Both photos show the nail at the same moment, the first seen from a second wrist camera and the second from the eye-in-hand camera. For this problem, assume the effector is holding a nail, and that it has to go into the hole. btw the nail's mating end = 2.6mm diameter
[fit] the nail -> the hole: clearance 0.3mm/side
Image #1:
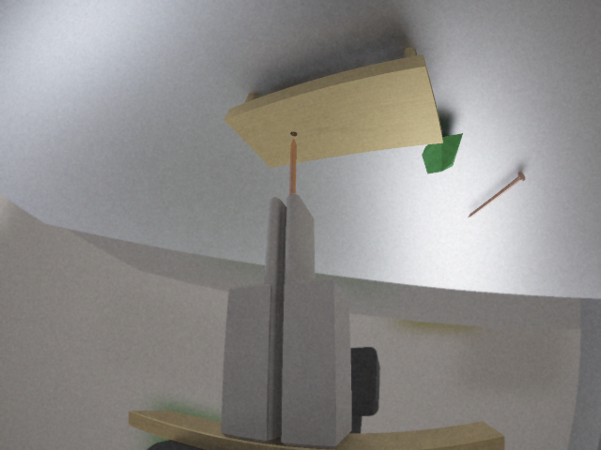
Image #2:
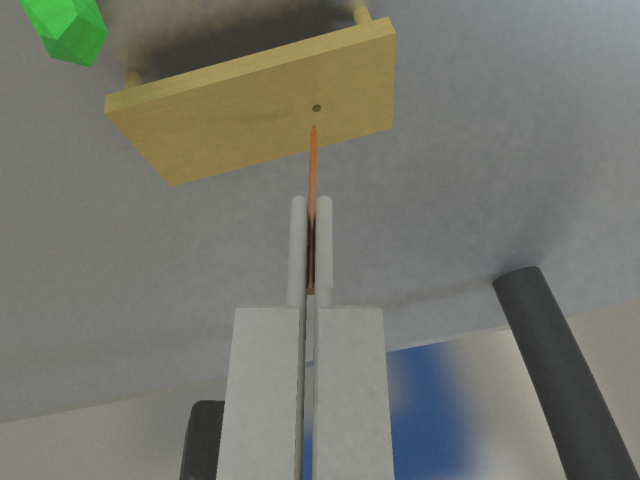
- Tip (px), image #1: (293, 139)
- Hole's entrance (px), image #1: (293, 133)
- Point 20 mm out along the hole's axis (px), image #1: (283, 169)
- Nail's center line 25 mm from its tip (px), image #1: (292, 185)
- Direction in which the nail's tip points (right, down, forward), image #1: [0.01, -0.89, 0.46]
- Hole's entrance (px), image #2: (316, 108)
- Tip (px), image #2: (313, 124)
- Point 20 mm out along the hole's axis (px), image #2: (329, 153)
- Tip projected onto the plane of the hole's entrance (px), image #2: (311, 113)
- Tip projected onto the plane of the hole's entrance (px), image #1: (296, 130)
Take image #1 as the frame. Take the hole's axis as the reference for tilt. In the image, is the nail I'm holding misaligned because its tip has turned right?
No
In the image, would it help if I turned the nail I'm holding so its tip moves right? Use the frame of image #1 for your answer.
Yes
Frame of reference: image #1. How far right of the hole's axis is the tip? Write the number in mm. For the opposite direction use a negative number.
0.6
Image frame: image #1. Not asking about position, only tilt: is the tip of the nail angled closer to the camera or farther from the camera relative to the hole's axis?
Farther
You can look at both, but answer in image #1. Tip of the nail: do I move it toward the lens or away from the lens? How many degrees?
Toward the lens, 6.5°
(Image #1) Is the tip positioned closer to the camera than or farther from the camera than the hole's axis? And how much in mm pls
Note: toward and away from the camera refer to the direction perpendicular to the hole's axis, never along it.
Closer, 2.8 mm
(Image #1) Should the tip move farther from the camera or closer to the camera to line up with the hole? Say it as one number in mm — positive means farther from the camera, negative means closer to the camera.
2.8
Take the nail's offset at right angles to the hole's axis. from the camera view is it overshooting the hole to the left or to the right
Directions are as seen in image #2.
to the left
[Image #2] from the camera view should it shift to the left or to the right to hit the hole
to the right
